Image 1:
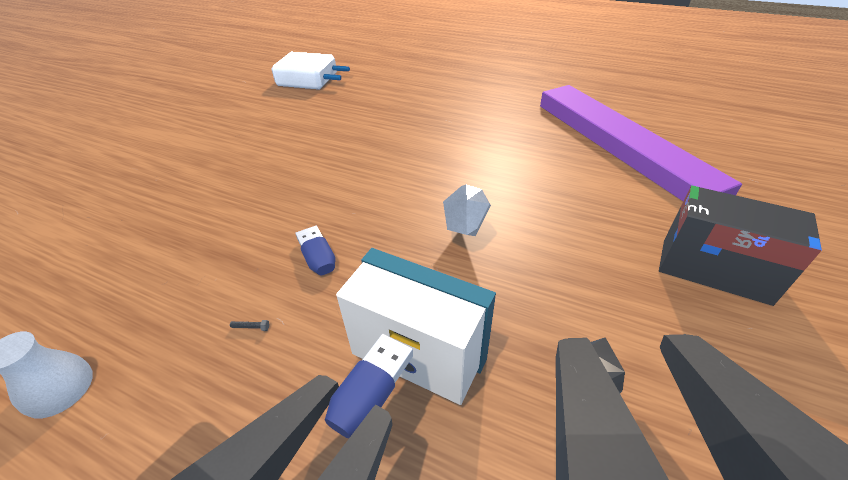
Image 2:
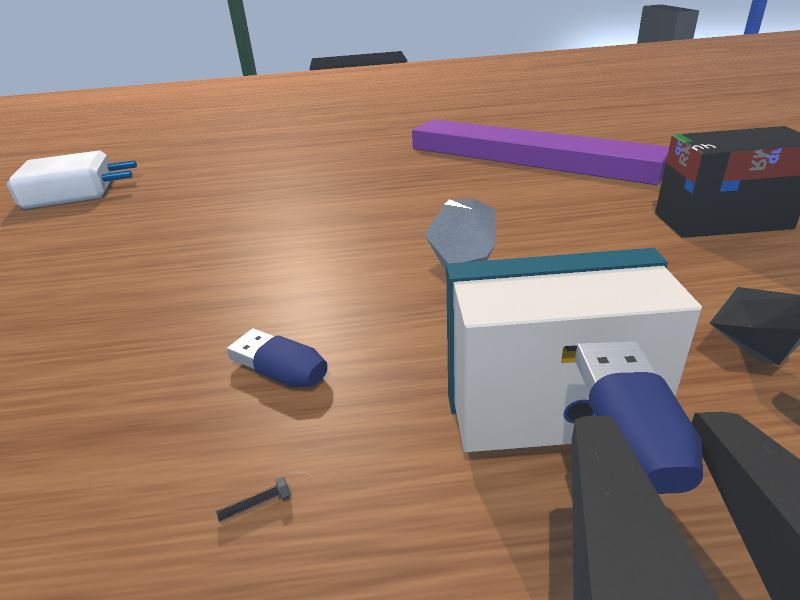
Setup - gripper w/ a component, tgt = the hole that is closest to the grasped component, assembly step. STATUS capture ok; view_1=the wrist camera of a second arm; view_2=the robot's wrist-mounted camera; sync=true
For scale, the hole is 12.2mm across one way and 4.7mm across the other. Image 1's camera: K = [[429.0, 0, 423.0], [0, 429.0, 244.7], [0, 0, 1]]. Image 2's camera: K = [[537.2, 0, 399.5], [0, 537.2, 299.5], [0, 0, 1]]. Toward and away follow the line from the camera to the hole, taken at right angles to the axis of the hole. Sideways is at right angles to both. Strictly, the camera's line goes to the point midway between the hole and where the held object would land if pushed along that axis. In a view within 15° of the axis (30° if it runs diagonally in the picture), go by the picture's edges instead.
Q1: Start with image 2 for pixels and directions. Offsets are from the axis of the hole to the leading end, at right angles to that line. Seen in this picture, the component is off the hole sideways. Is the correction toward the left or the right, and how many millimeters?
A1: Toward the left, 2.9 mm

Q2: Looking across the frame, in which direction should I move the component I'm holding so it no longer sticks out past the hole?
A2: To the left.

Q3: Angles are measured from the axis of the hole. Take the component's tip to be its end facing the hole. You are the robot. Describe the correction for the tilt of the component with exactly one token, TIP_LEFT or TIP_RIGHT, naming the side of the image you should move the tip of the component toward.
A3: TIP_LEFT

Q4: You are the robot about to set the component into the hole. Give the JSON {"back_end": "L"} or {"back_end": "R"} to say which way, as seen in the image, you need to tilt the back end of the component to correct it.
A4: {"back_end": "R"}

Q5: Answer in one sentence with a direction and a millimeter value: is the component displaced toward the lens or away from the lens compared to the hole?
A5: It is displaced 3.6 mm toward the lens.
